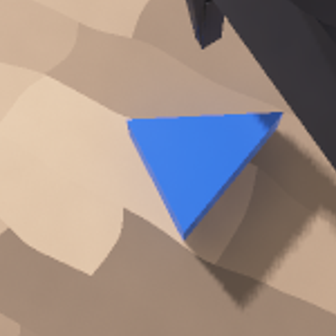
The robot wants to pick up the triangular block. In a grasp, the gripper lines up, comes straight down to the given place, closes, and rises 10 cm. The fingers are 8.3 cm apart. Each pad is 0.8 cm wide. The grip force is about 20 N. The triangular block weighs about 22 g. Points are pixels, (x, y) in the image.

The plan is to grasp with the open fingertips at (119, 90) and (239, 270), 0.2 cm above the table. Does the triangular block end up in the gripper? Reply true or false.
true
